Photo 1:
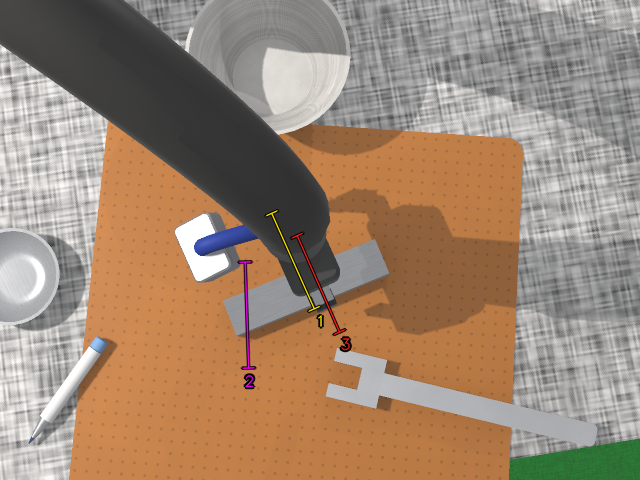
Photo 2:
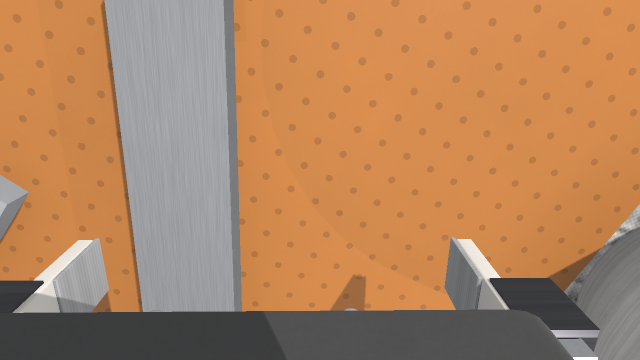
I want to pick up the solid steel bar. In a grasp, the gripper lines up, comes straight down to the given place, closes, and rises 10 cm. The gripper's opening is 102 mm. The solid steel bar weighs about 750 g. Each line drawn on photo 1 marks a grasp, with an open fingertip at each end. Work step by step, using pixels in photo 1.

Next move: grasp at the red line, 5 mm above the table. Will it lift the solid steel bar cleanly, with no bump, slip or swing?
Open fingertips: (297, 235) and (339, 332)
Way in: clear.
The fingers overlap it by 12 mm from their tips.
Width at the pads: 35 mm
Once gripped, the pads press on it head-on.
Weight: about 750 g
Center of mass: (306, 287), 12 mm horizontally from the middle of where it's gripped
The pads can hold that.
Answer: Yes.
